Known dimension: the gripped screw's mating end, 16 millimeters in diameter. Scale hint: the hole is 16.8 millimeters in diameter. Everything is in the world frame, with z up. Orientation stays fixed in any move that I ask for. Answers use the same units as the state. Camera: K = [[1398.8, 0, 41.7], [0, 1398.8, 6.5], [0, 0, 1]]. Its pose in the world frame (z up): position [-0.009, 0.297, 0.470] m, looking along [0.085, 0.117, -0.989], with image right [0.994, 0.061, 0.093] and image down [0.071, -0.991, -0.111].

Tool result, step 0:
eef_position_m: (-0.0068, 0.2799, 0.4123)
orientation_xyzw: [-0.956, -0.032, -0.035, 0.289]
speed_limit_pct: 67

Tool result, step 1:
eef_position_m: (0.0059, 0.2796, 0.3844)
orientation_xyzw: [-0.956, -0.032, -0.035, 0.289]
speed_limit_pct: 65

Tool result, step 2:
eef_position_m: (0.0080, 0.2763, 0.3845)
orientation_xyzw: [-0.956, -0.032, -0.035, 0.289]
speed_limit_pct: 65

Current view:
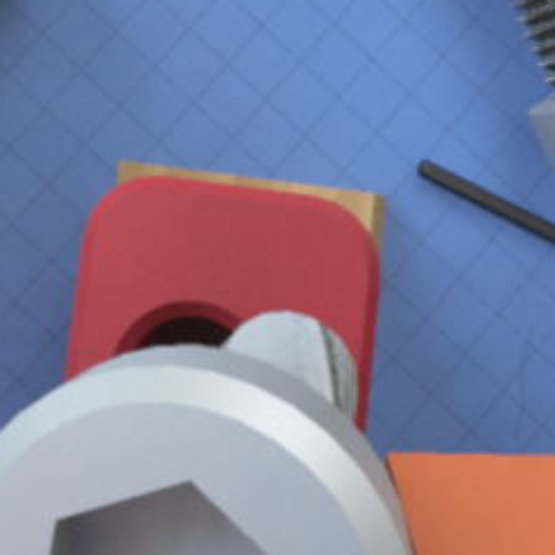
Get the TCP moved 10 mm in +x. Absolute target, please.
(0.0180, 0.2763, 0.3845)
